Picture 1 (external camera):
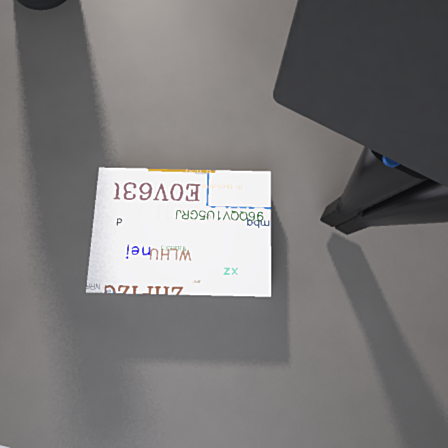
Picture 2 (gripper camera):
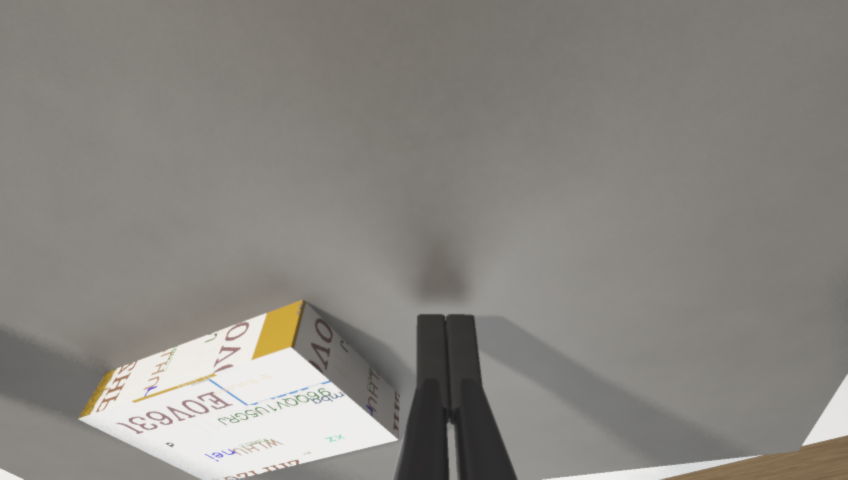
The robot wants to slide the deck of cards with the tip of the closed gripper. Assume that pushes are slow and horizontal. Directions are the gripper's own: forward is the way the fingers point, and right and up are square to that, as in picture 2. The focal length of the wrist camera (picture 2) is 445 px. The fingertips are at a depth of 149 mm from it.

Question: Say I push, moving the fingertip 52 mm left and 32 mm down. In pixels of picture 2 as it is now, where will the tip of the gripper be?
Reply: (304, 375)

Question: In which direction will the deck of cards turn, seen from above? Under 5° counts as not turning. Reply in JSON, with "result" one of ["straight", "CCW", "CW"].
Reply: {"result": "straight"}

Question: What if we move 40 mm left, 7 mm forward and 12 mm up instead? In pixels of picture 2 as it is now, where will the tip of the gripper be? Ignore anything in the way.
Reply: (322, 282)
